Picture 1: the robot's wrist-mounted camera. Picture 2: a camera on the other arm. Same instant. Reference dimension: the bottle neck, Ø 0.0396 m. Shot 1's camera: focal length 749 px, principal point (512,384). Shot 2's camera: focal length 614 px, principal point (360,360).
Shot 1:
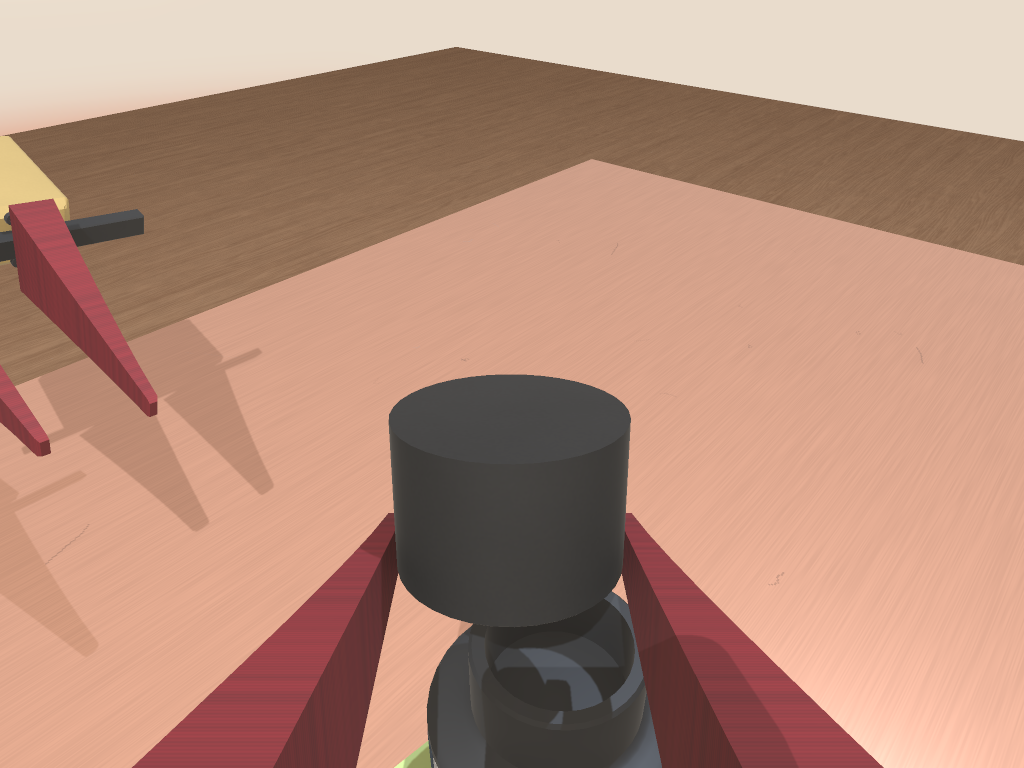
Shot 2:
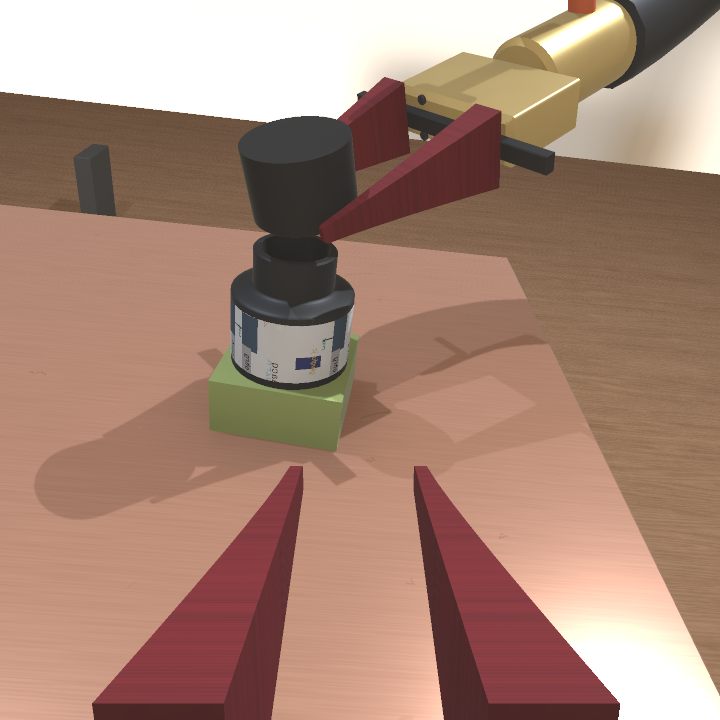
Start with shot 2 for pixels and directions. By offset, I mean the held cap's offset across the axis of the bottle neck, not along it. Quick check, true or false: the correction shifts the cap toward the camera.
False
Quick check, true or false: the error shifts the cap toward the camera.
True
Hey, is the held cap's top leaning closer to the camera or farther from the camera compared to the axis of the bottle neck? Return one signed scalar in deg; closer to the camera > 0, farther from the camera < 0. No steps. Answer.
9
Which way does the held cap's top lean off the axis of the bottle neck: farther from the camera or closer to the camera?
closer
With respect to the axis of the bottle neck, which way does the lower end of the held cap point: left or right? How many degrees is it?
11 degrees right
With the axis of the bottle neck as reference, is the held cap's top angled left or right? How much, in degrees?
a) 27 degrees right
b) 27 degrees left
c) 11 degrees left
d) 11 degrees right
c
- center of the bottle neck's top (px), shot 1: (559,642)
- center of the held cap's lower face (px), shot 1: (510,557)
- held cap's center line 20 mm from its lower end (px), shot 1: (509,468)
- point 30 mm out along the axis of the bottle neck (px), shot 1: (564,543)
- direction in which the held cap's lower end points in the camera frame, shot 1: [0.00, 0.94, 0.33]
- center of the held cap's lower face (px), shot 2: (306,209)
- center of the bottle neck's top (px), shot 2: (296,247)
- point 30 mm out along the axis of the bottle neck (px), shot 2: (299,183)
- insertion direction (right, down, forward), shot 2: [-0.11, 0.83, 0.54]
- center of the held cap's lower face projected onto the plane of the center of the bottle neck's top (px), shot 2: (302,257)
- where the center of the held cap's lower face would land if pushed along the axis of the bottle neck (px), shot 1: (510,627)
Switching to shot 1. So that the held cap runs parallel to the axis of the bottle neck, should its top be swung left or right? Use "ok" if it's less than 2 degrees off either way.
ok
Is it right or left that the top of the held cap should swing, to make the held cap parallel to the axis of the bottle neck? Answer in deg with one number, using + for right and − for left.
1
